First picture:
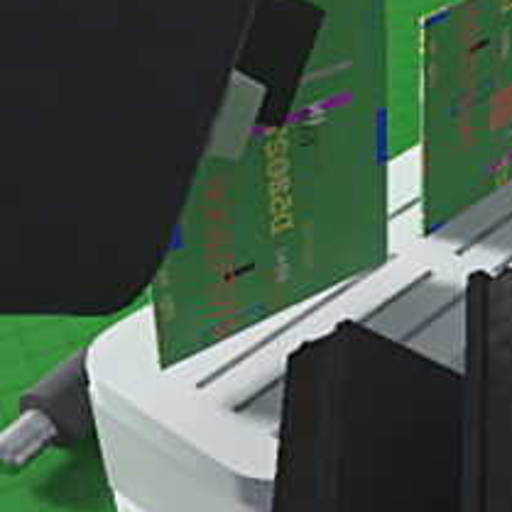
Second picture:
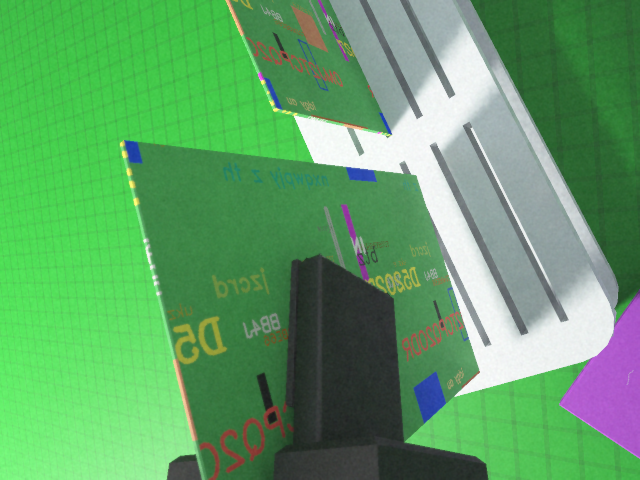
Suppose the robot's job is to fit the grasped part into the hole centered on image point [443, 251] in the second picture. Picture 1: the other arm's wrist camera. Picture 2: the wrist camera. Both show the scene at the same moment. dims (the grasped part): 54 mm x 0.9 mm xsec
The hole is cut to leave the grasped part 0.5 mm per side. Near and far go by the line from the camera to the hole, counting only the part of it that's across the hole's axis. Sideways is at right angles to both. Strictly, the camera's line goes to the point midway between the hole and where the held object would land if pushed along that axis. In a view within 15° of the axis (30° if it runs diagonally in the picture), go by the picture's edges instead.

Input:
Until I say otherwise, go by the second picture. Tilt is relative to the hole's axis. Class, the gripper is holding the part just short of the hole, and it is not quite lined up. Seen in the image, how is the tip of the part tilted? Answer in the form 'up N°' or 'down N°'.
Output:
down 2°
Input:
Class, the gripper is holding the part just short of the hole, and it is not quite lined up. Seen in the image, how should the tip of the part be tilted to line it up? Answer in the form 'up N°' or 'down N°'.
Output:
up 2°
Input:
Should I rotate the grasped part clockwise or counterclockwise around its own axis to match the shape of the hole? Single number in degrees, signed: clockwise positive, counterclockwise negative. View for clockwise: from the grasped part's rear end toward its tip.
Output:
-7
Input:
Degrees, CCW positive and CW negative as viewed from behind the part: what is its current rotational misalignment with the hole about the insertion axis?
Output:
-7°
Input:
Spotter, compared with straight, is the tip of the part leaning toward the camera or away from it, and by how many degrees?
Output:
Toward the camera, 2°
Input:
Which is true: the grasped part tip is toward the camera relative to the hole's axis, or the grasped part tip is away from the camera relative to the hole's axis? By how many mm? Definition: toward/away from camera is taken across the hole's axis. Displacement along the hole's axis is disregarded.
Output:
0.1 mm toward
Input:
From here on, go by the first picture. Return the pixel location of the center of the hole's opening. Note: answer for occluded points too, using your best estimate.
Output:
(303, 315)
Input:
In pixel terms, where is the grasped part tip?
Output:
(282, 311)
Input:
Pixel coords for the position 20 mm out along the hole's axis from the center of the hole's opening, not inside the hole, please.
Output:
(297, 233)
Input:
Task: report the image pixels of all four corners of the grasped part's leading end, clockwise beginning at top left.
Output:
(166, 366), (380, 261), (383, 262), (169, 368)
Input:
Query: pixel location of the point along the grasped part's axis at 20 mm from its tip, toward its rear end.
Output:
(276, 223)
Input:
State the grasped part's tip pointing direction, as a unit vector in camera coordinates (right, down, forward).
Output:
[-0.05, 0.84, 0.54]
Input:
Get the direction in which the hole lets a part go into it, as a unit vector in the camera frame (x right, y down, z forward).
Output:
[-0.04, 0.81, 0.58]
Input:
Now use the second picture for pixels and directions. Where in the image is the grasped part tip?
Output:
(446, 271)
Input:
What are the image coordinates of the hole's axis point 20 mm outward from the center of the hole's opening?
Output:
(415, 260)
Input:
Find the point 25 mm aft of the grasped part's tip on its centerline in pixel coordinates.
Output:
(404, 284)
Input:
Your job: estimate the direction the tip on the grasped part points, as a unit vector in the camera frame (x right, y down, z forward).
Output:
[0.57, -0.06, 0.82]
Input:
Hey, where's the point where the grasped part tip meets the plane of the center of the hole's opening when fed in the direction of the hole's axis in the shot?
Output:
(451, 269)
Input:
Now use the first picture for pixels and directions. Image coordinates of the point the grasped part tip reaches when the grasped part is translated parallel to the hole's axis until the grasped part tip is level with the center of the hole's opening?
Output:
(283, 328)
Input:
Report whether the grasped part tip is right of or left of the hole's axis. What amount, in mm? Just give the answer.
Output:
4.1 mm left
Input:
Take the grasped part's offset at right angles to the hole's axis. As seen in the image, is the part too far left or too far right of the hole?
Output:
Too far left
